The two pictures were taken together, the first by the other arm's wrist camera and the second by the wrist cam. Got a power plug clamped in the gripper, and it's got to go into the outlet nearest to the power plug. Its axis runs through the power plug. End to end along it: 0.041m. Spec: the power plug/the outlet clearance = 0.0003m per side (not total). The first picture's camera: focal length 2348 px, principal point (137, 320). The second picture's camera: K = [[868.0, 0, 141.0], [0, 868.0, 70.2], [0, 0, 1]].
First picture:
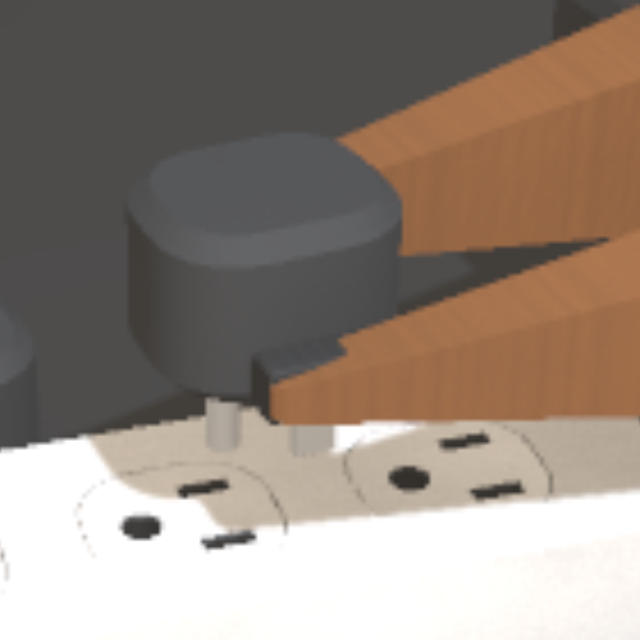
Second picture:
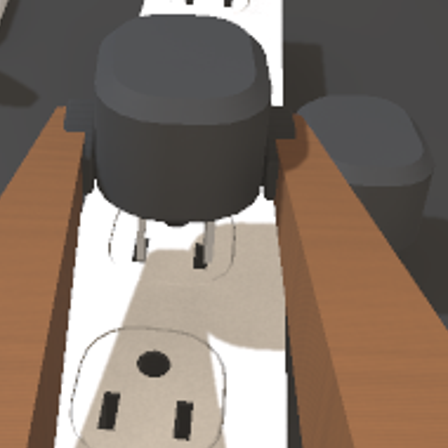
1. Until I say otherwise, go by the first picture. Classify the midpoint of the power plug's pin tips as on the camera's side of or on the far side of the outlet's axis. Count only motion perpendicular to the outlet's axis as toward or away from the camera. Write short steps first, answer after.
The first picture: tip at (261, 436), outlet at (181, 519)
The second picture: tip at (174, 233), outlet at (173, 236)
Let g be the gap along the axis, d the offset away from the first picture's camera, and s the offset to the right in the first picture
s ≈ 11.2 mm
In the first picture it looks 11.7 mm out along the axis: 0.8 g + 0.6 d - 0.01 s = 11.7
In the second picture it looks 0.2 mm across the axis (right is positive): 0.93 d - 0.36 s = 0.2
Solving: g = 11.4 mm, d = 4.6 mm
Final answer: Far side

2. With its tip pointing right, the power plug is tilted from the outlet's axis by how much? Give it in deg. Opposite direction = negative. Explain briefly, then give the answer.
Tip at (261, 436)
30 mm back along its center line: (263, 252)
If it were straight, that would be at (263, 252)
The difference has a component of 0.0 px left
At about 7.48 px/mm, that's 0.0 / 7.48 = 0.0 mm
Its rear end leans asin(0.0 / 30) = 0° that way
Final answer: 0
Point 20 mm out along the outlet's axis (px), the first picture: (180, 403)
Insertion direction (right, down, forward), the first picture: [0.02, 0.84, 0.54]
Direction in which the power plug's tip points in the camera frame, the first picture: [0.02, 0.84, 0.54]
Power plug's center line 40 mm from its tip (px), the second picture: (183, 56)
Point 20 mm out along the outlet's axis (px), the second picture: (177, 161)
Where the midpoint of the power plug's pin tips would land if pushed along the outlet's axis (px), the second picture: (171, 276)
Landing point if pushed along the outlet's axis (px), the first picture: (260, 501)

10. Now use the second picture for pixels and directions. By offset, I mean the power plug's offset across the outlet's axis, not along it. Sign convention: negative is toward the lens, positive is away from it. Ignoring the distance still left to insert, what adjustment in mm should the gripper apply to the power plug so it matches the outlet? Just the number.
12.1

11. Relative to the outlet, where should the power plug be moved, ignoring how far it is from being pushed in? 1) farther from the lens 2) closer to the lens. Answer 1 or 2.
1
